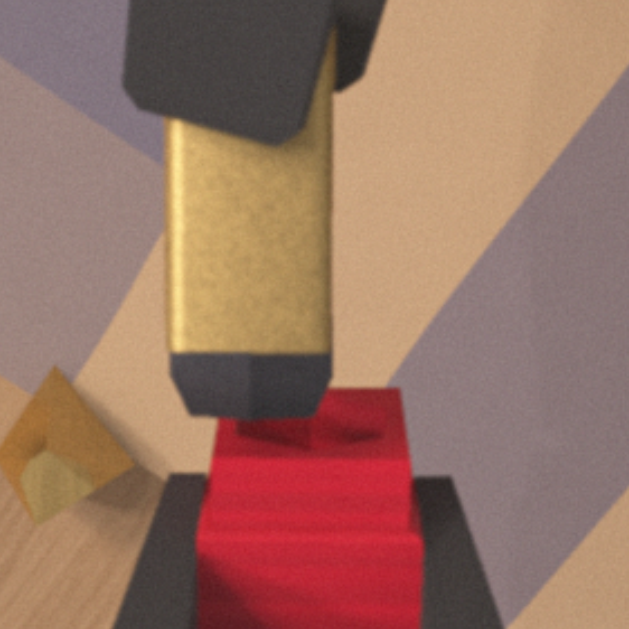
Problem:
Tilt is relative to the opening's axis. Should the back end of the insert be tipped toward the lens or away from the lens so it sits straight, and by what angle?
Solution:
Toward the lens, 14.6°
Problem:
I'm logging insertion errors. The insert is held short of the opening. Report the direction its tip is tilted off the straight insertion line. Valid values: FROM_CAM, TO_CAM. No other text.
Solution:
TO_CAM
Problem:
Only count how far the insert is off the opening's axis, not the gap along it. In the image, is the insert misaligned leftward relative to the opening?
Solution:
Yes
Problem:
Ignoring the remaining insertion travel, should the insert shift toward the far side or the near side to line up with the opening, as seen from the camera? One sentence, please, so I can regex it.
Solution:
It should shift toward the far side.
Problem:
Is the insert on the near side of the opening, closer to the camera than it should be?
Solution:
Yes
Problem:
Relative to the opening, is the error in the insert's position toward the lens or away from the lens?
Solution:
Toward the lens
